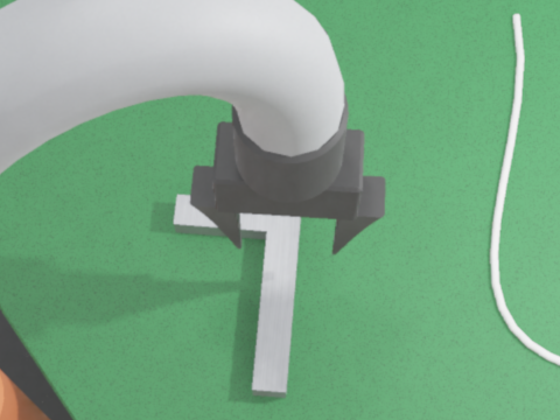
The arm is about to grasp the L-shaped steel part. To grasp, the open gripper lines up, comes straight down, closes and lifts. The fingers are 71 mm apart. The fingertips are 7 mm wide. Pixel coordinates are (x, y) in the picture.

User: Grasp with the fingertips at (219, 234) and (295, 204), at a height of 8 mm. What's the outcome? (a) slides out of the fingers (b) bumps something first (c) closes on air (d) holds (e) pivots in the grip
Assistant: b
